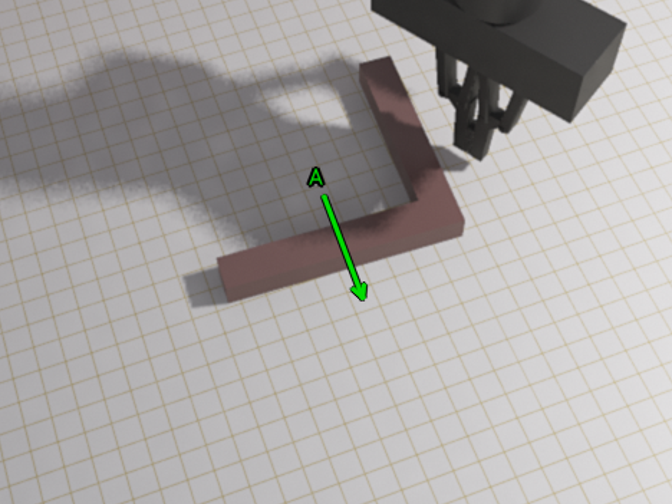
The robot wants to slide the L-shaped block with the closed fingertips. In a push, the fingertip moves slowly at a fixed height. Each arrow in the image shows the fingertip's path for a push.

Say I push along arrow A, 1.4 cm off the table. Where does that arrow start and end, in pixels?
From (324, 196) to (362, 297)

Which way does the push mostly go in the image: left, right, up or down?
down

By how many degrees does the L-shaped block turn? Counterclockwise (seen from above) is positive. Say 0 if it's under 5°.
23
